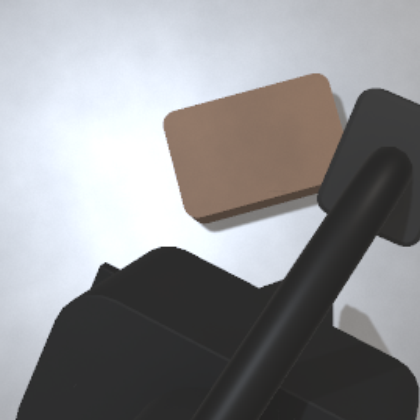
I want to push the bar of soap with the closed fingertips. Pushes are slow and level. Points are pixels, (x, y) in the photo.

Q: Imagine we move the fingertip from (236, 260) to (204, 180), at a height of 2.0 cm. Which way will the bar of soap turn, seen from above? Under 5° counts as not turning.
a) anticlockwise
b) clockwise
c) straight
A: b
